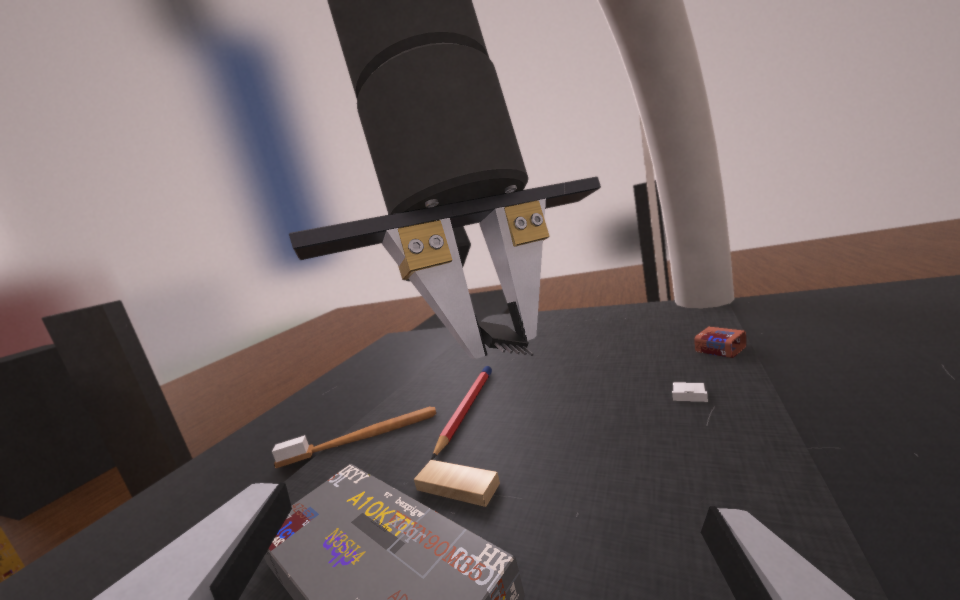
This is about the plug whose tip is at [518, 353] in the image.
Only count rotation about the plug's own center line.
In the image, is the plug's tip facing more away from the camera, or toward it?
toward
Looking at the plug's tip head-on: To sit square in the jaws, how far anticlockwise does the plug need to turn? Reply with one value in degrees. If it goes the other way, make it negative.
26.8
